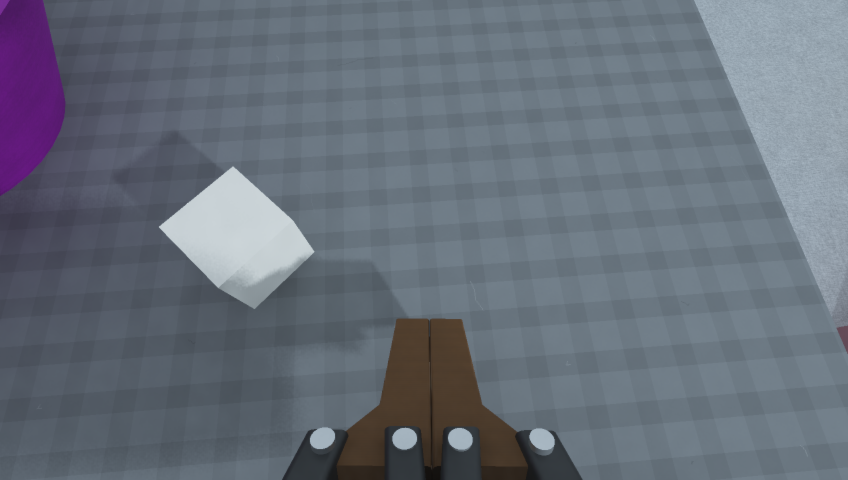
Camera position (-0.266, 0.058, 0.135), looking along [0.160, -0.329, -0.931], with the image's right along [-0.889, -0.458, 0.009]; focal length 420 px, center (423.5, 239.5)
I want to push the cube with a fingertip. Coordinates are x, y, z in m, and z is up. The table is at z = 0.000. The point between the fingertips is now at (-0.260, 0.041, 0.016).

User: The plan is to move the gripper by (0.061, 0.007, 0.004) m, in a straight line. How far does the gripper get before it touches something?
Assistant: About 0.044 m

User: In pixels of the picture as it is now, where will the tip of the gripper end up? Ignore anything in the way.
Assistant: (226, 258)
